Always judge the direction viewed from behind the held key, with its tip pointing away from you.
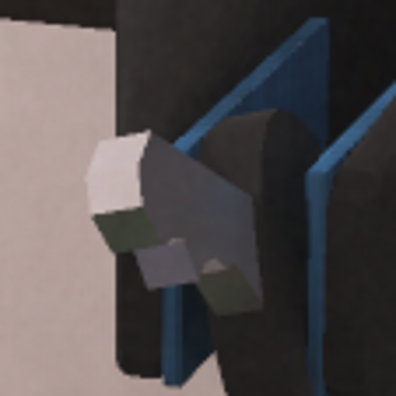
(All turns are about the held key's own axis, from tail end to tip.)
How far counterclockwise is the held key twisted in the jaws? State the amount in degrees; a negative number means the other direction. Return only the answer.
-17

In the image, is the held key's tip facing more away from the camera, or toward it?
toward

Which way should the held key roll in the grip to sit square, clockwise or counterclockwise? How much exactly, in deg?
counterclockwise, 17 degrees
